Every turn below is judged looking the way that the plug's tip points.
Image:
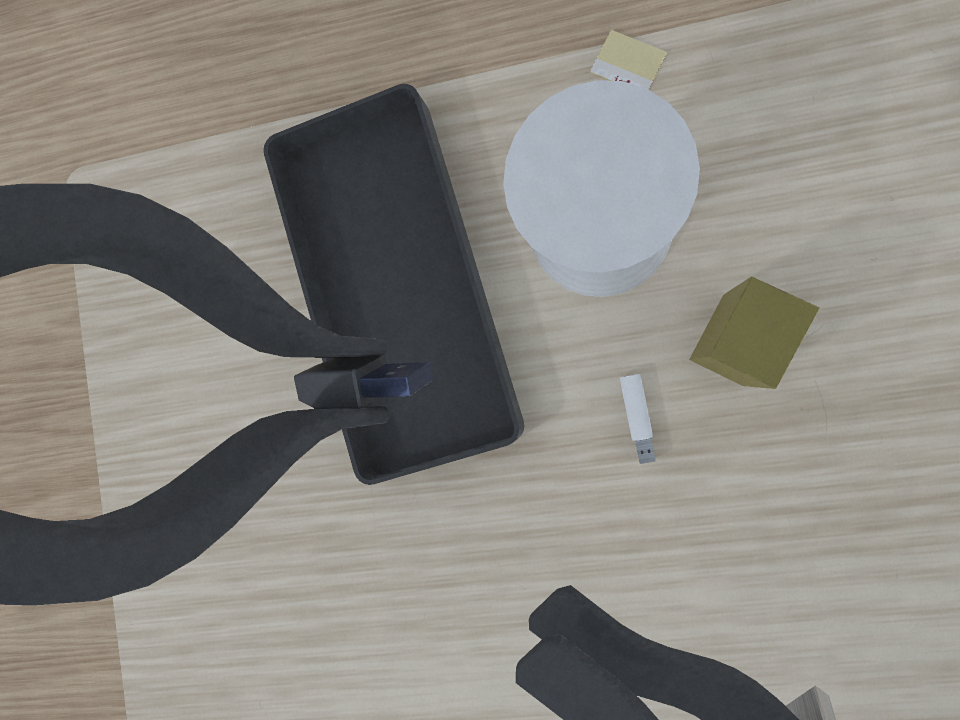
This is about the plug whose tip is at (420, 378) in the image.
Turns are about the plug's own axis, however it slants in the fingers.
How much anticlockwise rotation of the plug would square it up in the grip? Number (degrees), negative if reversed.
16
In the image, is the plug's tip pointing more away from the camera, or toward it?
Toward
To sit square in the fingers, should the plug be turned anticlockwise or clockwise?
Anticlockwise
